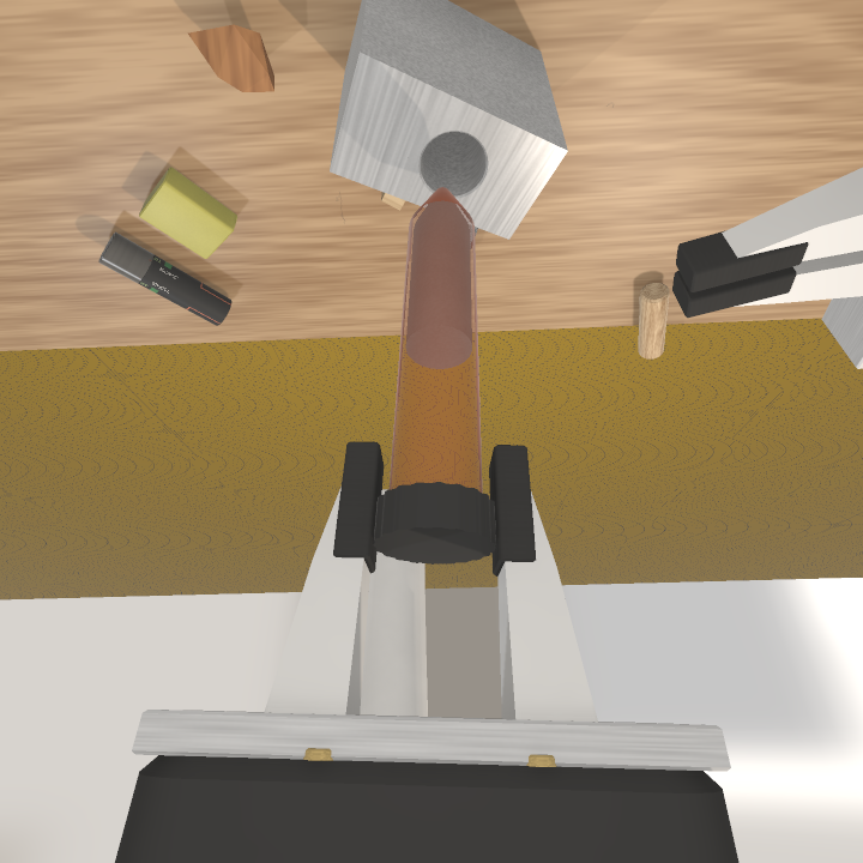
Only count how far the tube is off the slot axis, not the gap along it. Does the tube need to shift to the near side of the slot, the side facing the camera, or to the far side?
near
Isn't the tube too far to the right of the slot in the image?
No
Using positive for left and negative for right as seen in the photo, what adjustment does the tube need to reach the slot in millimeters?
-4.0 mm
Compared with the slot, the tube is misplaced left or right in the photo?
Left
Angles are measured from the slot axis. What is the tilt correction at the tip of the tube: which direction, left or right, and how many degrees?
Left, 2°
